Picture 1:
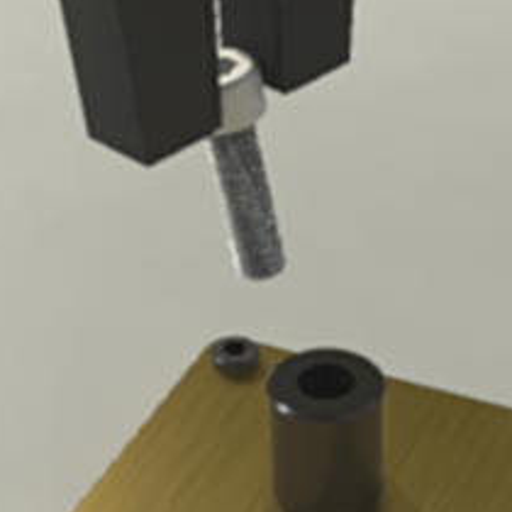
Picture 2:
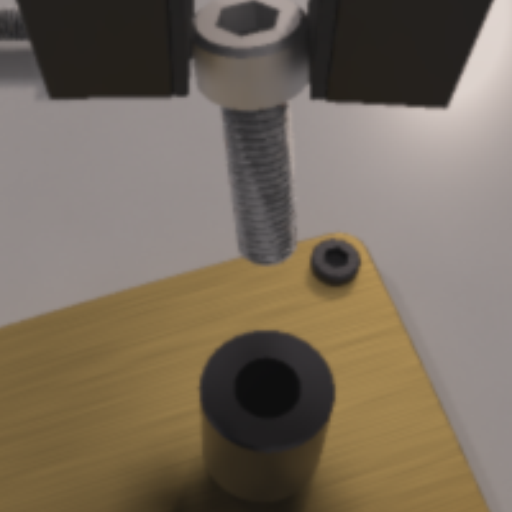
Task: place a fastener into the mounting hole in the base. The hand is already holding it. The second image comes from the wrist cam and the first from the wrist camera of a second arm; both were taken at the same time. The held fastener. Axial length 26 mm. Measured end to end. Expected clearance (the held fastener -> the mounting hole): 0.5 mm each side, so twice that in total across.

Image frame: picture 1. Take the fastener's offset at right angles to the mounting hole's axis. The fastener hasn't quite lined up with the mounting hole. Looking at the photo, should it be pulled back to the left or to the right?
It should be pulled back to the right.

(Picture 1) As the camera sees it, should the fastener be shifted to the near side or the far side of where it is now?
the near side

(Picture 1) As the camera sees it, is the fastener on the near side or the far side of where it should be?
the far side

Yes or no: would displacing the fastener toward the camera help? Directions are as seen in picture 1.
Yes

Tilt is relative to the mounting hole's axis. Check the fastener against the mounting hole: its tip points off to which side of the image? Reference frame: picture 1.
Right

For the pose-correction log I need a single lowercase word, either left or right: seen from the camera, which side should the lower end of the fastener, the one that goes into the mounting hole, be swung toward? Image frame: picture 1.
left
